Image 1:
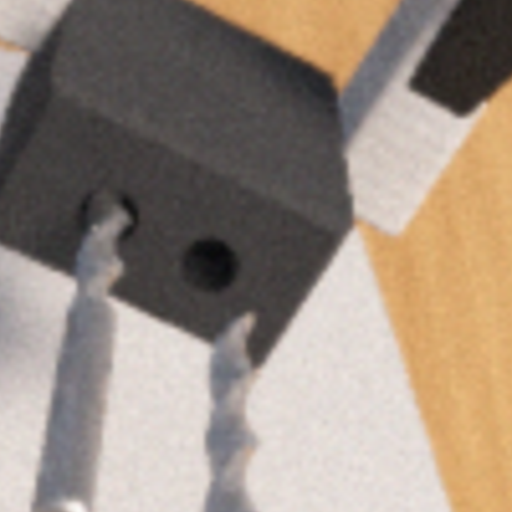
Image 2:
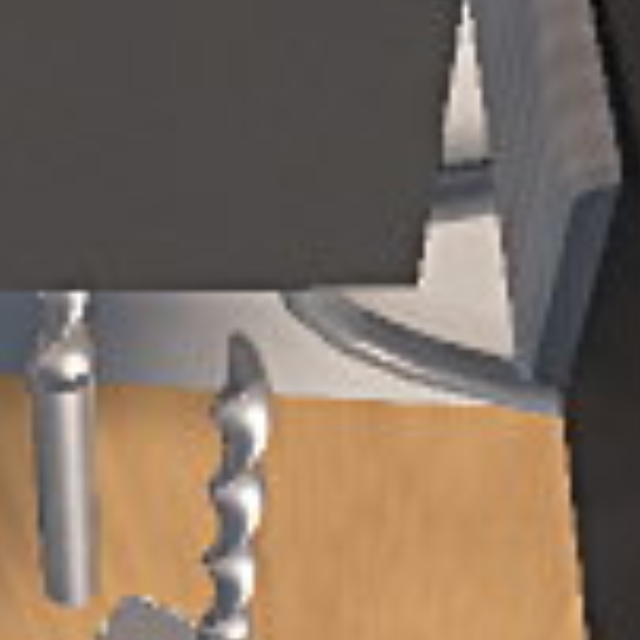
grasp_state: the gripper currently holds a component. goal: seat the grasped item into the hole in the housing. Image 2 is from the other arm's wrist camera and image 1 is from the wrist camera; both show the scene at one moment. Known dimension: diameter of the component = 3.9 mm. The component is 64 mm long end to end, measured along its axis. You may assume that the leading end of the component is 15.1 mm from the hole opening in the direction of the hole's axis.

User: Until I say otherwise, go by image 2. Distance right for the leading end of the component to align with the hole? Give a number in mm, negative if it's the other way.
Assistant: -1.3
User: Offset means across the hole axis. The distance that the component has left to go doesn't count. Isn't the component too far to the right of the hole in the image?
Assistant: Yes
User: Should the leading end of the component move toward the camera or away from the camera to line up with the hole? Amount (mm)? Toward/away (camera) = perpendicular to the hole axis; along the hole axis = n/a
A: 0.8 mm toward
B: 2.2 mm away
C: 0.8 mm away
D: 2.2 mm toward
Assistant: B
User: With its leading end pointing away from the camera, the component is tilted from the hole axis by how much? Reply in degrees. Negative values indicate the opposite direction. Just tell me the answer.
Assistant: 0
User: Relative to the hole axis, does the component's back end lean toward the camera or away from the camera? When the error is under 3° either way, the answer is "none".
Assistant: none
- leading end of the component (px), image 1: (234,330)
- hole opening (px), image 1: (209,265)
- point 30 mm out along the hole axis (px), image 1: (203,446)
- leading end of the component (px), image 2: (244,357)
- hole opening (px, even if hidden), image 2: (232,165)
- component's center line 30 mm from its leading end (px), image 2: (226,595)
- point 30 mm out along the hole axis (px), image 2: (216,456)
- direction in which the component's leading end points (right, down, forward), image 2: [0.00, -0.73, -0.68]
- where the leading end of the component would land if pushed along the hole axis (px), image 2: (255,198)
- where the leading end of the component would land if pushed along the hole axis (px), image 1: (234,250)
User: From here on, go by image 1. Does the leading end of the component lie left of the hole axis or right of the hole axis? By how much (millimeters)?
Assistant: right, 2.0 mm
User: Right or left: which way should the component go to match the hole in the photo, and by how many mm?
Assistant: Left, 2.0 mm
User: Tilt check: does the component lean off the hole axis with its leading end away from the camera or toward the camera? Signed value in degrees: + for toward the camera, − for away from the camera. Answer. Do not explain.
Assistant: 0
